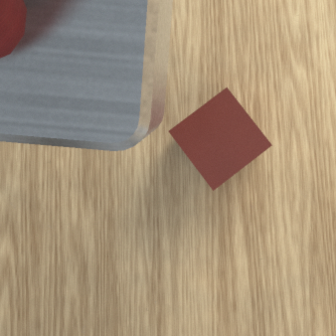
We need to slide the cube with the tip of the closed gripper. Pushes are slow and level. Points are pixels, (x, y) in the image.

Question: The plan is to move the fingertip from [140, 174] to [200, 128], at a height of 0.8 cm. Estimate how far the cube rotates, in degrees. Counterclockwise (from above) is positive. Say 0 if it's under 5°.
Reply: -32
